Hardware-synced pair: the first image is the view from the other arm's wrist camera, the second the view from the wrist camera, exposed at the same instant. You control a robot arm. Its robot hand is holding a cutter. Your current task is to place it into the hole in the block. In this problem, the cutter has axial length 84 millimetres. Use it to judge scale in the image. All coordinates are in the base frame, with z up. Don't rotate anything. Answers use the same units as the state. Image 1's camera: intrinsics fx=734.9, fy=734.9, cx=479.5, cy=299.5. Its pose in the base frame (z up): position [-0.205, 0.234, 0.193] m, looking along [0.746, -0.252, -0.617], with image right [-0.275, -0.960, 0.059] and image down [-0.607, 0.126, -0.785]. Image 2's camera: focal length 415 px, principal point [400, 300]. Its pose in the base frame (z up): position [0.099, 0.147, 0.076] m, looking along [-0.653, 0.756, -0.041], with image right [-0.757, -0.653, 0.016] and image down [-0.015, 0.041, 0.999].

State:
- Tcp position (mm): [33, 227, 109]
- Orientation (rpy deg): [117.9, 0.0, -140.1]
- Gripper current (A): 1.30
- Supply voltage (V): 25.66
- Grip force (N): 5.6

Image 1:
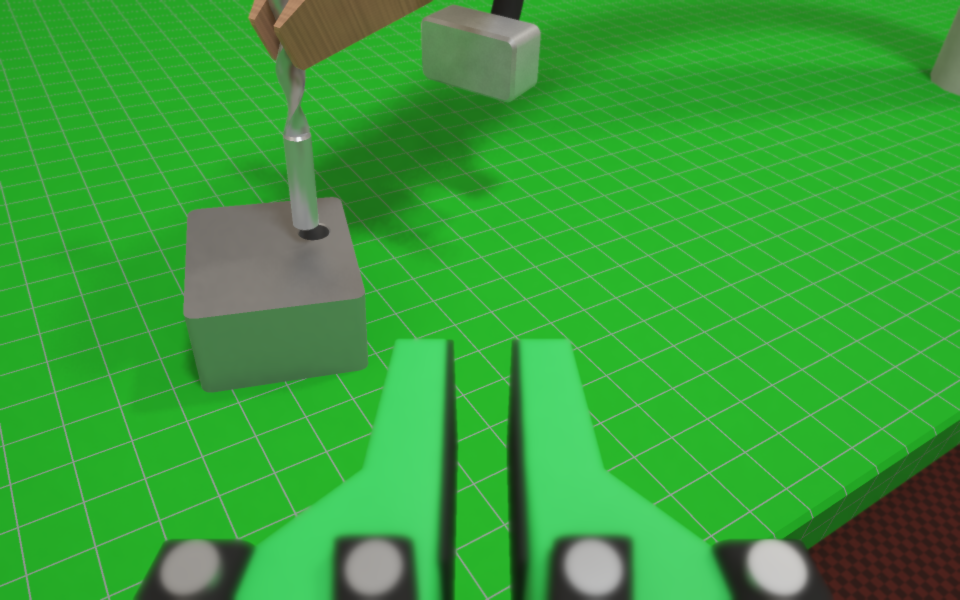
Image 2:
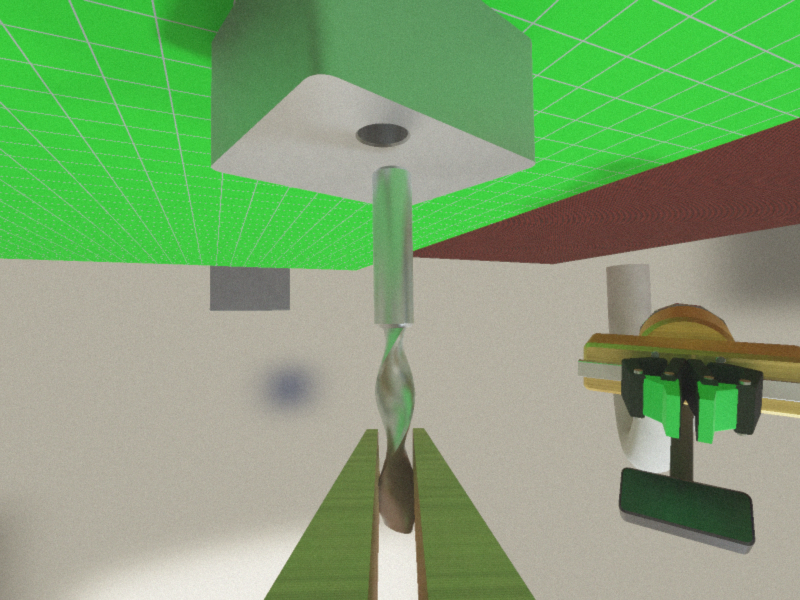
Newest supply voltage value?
25.66 V

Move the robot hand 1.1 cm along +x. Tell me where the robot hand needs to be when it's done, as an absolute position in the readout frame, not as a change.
[44, 227, 109]

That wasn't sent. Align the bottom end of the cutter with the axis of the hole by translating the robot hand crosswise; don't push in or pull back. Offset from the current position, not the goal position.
[5, -3, 0]
